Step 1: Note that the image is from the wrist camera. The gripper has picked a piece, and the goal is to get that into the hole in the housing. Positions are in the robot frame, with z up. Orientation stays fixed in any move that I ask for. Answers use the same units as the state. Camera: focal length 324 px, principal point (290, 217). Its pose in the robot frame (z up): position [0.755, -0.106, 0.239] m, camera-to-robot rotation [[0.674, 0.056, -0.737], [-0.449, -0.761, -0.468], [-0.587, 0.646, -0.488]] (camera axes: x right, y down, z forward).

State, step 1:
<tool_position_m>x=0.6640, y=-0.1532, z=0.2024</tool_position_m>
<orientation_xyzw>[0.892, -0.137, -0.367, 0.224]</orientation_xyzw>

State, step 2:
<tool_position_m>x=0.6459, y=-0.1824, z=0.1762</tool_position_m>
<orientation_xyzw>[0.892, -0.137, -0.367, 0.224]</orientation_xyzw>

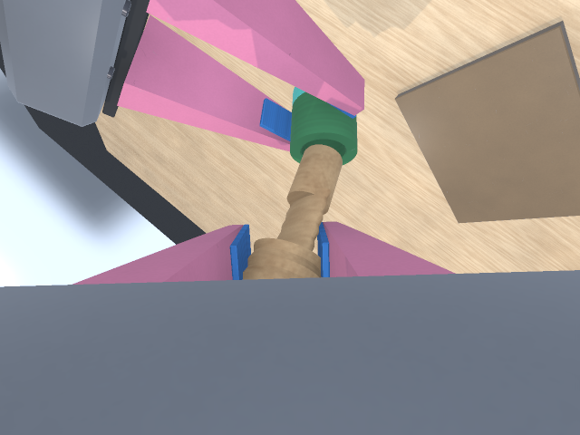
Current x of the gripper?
0.6459
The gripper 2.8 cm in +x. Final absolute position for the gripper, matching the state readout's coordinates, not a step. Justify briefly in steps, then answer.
Now at x=0.6459, y=-0.1824, z=0.1762
Move by x=0.0280, y=0.0000, z=0.0000
x: 0.6459 + 0.0280 = 0.6739
y: -0.1824 + 0.0000 = -0.1824
z: 0.1762 + 0.0000 = 0.1762
Final answer: x=0.6739, y=-0.1824, z=0.1762
